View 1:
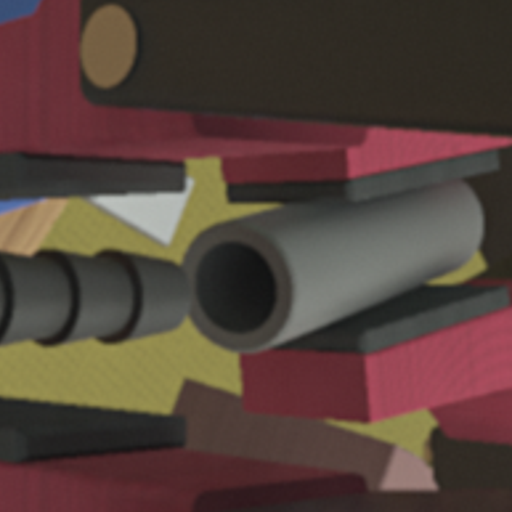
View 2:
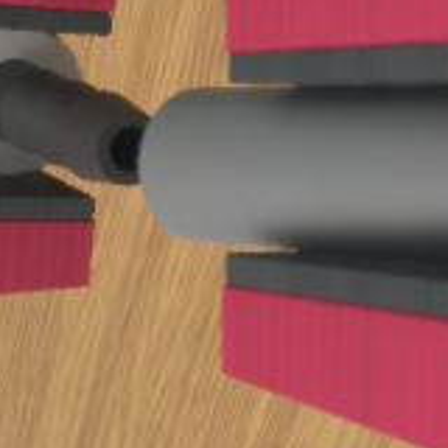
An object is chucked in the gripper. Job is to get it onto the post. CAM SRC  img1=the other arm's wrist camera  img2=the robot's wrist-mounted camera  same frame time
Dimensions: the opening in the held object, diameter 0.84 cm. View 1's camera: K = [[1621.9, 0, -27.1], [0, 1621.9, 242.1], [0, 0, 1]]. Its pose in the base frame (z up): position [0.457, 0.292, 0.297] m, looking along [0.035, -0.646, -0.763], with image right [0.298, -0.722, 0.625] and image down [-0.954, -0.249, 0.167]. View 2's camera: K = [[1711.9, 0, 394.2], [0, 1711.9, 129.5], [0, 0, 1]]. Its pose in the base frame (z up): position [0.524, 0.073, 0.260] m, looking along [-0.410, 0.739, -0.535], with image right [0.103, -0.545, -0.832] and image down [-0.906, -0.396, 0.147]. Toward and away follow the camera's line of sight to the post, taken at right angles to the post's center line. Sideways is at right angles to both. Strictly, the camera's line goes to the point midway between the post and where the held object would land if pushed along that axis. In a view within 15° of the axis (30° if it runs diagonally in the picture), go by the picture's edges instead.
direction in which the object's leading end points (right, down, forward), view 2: [-0.72, -0.01, 0.69]
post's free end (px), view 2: x=131, y=149
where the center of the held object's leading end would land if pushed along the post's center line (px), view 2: x=143, y=142
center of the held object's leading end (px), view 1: x=235, y=287

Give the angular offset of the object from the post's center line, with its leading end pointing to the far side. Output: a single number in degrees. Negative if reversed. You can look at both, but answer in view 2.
-9
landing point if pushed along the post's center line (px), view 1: x=155, y=288

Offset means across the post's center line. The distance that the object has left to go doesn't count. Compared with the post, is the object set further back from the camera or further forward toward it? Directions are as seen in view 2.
Further back

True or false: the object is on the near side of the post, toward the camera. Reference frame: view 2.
False

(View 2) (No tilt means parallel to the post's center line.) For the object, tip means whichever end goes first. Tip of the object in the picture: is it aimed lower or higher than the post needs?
lower

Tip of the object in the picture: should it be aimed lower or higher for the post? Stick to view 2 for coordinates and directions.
higher
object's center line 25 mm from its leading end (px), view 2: x=431, y=172
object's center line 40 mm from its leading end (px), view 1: x=417, y=225
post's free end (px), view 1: x=164, y=295
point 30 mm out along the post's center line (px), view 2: x=314, y=224
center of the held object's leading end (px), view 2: x=198, y=164
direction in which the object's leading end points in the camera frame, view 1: [-0.62, 0.15, -0.77]
